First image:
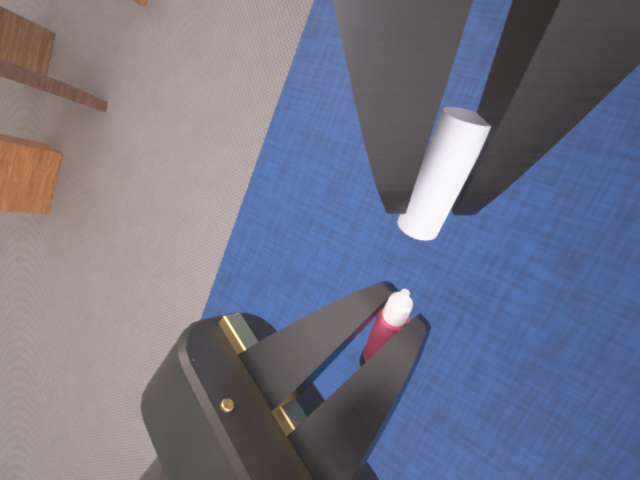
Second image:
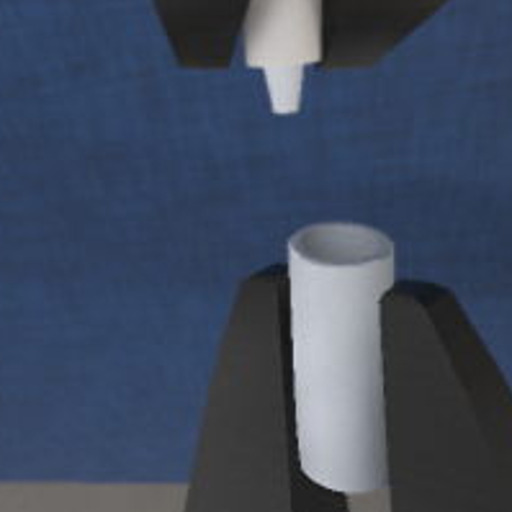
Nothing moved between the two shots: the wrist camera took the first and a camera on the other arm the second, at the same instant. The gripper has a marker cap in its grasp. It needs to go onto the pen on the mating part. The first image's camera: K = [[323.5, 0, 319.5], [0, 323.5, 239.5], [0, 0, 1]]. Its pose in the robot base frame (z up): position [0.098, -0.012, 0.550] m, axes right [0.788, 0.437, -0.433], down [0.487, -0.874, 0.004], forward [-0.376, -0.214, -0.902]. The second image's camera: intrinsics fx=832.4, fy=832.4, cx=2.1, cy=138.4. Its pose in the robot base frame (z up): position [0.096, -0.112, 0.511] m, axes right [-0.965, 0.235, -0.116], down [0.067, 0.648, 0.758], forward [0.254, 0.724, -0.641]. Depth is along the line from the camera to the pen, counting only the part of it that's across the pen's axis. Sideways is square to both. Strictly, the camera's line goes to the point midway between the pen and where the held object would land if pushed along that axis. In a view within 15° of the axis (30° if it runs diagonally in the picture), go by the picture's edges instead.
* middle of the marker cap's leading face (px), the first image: (417, 227)
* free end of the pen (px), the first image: (405, 292)
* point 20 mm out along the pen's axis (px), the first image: (425, 251)
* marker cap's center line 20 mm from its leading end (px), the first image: (444, 168)
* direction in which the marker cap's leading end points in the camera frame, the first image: [-0.17, 0.76, 0.62]
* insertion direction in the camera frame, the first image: [-0.08, 0.69, 0.72]
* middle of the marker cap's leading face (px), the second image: (340, 242)
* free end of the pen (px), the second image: (285, 110)
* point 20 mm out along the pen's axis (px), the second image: (294, 275)
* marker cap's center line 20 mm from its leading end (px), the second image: (342, 375)
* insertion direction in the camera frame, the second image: [-0.12, -0.98, -0.18]
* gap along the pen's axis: 19 mm
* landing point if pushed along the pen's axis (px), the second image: (333, 94)
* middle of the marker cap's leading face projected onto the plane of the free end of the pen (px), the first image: (400, 267)

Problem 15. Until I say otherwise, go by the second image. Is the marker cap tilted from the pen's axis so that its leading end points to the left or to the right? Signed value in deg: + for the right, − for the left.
1

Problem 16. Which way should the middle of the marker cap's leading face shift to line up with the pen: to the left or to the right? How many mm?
left, 5 mm

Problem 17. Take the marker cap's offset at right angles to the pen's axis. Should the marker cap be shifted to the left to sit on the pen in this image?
Yes

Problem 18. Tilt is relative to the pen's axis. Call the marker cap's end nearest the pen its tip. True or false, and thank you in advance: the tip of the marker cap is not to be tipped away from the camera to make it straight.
False

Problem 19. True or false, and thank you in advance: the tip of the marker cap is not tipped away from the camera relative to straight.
True

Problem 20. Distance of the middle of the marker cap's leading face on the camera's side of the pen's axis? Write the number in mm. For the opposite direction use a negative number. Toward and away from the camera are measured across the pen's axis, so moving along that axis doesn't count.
-9
